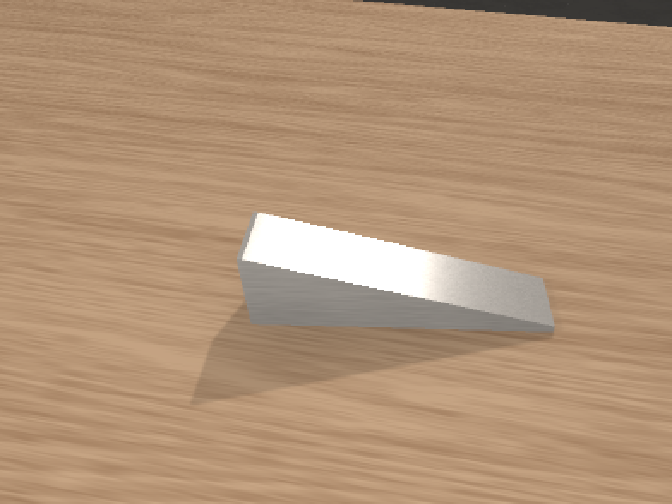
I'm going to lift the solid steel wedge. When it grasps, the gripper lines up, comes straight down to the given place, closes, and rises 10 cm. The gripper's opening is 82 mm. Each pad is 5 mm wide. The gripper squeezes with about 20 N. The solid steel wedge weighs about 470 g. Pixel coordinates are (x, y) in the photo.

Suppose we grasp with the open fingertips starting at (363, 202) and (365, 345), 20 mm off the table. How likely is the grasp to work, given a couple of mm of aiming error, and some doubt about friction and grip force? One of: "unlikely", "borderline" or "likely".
borderline
